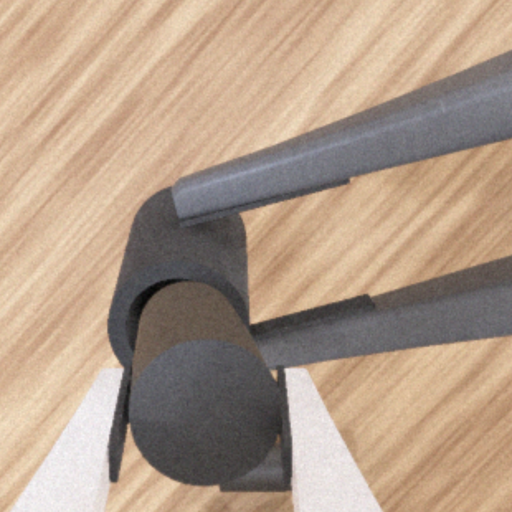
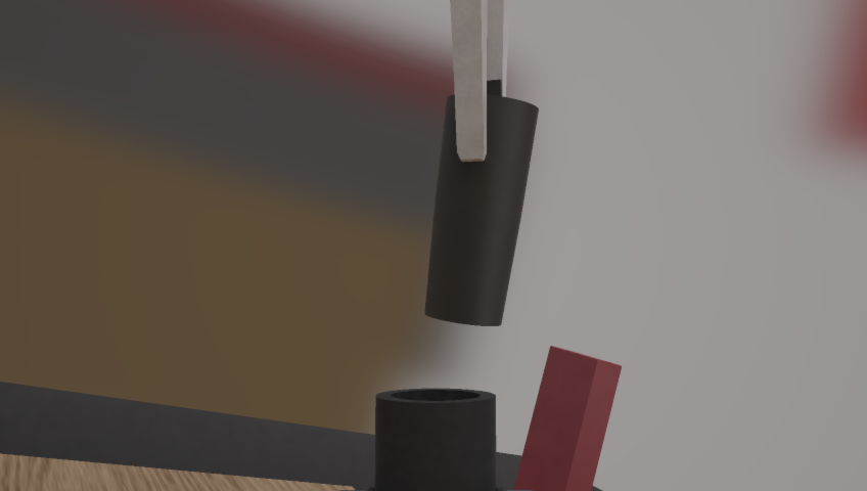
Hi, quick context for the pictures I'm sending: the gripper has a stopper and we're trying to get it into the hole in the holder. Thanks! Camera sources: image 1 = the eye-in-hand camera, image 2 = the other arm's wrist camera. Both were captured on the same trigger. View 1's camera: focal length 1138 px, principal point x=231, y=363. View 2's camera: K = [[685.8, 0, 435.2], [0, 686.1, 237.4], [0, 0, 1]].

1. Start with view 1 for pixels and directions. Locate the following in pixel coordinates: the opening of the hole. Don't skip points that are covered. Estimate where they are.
x=178, y=328
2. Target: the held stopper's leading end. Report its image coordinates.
x=188, y=330
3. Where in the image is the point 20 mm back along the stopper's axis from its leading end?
x=196, y=370
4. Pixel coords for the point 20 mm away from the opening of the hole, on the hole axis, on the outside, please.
x=172, y=388
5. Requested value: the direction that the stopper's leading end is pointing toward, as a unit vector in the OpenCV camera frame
[-0.08, -0.26, 0.96]
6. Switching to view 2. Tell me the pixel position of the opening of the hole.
x=435, y=394
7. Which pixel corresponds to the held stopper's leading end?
x=462, y=318
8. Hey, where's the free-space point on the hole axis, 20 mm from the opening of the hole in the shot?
x=435, y=278
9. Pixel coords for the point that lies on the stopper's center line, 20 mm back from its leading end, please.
x=479, y=202
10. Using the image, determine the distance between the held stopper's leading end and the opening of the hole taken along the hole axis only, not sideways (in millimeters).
13.1
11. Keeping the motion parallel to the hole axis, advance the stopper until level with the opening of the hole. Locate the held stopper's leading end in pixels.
x=463, y=397
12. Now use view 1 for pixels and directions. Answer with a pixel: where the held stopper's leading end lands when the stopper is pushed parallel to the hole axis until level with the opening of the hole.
x=191, y=294
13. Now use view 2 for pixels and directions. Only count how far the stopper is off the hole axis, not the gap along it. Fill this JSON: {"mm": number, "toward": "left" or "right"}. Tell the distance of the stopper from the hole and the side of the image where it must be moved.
{"mm": 4.7, "toward": "left"}
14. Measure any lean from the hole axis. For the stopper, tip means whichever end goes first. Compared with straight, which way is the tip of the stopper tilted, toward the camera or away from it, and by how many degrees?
Away from the camera, 7°
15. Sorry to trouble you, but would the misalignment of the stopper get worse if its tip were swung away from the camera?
Yes
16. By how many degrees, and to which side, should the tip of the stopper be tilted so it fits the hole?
8° to the right
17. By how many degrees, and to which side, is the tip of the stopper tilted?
8° to the left
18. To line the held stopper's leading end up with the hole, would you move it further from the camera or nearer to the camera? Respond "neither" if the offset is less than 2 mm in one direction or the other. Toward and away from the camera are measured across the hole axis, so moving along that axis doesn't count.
Further
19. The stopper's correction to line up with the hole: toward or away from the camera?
Away
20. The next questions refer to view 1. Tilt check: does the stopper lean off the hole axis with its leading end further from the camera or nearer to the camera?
Further
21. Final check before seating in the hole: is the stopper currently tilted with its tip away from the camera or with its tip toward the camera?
It is tilted with its tip 10° away from the camera.
